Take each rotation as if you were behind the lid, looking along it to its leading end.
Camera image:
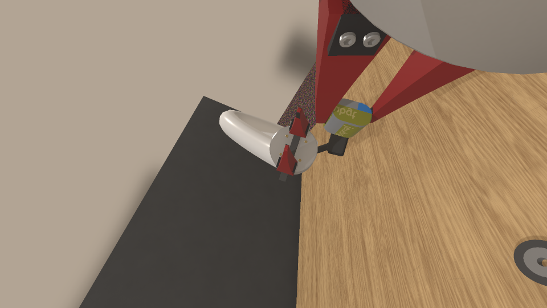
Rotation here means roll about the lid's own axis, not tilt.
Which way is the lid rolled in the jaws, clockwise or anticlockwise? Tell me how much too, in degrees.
Clockwise, 17°
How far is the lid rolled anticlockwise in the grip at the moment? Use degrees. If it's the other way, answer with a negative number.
-17
